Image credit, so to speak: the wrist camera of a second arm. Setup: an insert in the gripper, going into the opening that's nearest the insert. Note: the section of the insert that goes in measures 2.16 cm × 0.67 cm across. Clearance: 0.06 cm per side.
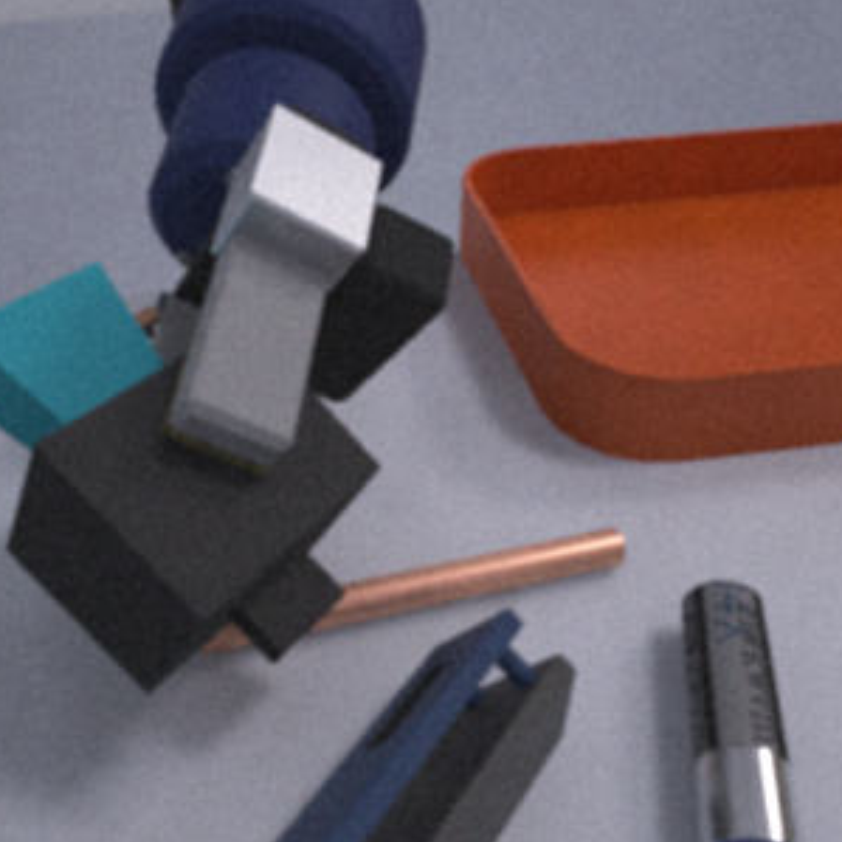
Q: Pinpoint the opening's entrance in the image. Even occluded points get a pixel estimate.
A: (408, 704)

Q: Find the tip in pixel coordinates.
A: (311, 629)

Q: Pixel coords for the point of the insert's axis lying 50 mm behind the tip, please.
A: (150, 459)

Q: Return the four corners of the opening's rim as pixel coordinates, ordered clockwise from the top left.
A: (428, 671), (447, 662), (386, 739), (367, 747)

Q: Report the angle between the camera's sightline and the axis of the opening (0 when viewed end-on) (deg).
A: 78°

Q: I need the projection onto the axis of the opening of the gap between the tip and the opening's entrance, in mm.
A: 23.9 mm

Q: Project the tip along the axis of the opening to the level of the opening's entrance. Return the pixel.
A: (389, 713)

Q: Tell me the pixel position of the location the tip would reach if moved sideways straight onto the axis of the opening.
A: (328, 617)

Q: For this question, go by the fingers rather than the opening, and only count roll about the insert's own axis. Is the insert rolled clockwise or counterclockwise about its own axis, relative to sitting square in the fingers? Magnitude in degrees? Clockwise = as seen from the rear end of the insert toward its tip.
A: 0°

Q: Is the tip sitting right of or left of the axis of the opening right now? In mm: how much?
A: Left, 4.2 mm

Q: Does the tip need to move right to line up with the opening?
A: Yes

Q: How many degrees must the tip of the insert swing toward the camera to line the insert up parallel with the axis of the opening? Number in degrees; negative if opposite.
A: -5

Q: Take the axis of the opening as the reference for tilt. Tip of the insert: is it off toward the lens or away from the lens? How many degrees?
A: Toward the lens, 5°

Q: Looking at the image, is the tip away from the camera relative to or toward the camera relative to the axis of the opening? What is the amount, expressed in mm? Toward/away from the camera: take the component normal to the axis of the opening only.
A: Unclear from this view: somewhere between 1.0 mm away and 13.0 mm away. A closer look or another angle would help.

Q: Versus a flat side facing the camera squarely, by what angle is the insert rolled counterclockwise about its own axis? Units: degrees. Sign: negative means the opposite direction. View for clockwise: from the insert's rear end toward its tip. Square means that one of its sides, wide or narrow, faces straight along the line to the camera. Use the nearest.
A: 31

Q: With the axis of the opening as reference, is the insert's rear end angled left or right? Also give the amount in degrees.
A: Left, 1°

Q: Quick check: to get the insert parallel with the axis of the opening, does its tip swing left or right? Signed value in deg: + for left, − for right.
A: 1
